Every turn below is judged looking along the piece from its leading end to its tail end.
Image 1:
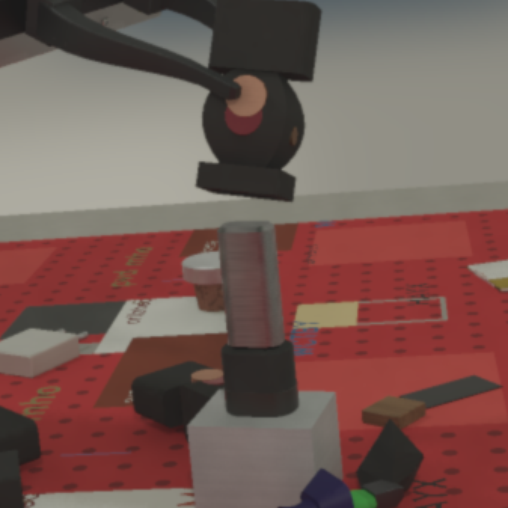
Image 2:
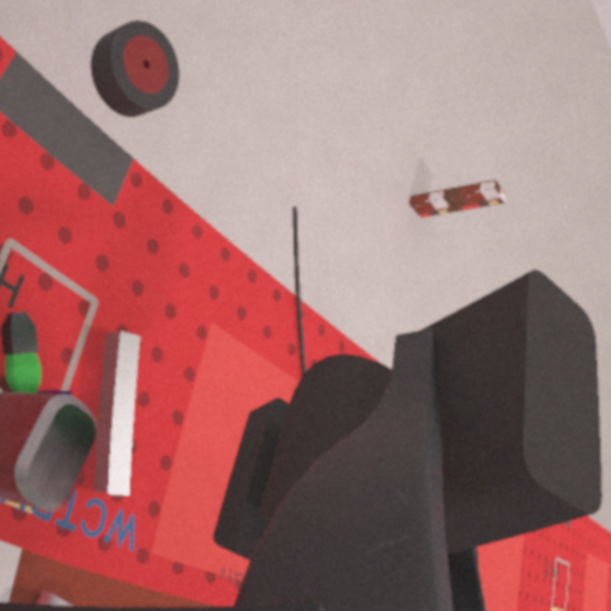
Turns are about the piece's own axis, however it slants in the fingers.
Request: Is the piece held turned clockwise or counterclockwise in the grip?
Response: clockwise
